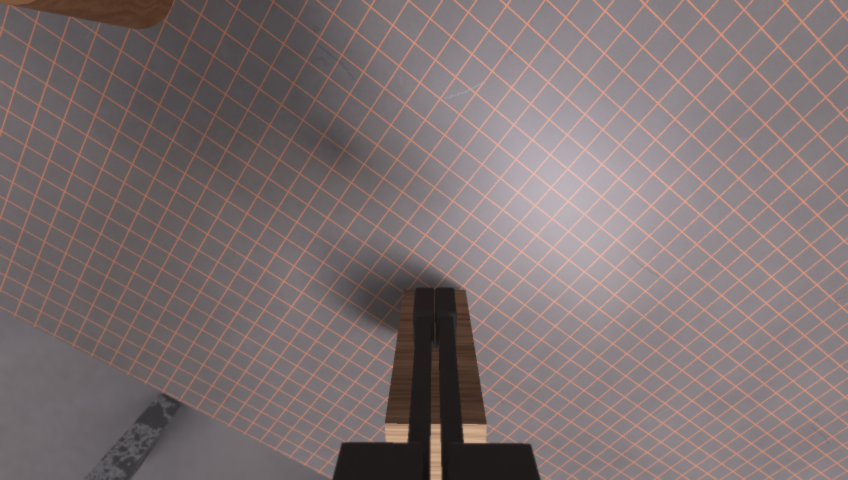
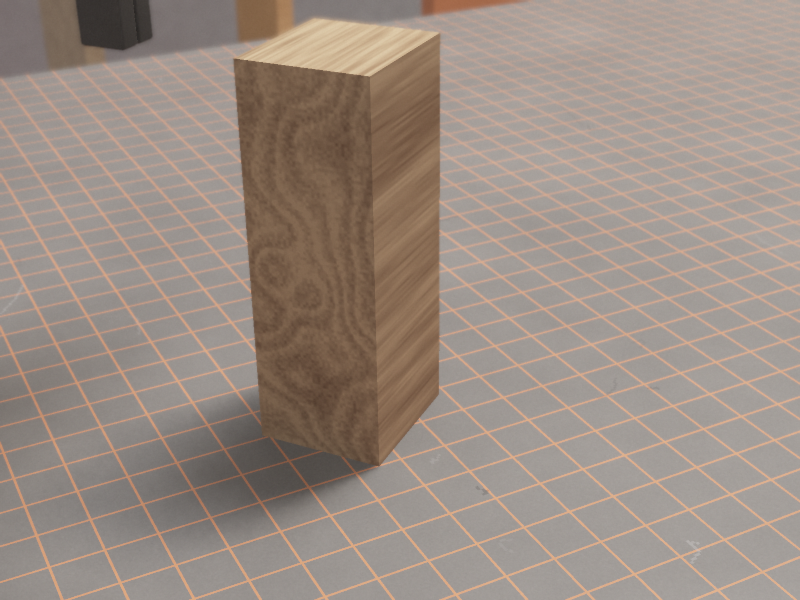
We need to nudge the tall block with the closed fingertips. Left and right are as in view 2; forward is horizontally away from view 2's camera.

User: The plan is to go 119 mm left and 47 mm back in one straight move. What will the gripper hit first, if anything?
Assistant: Nothing
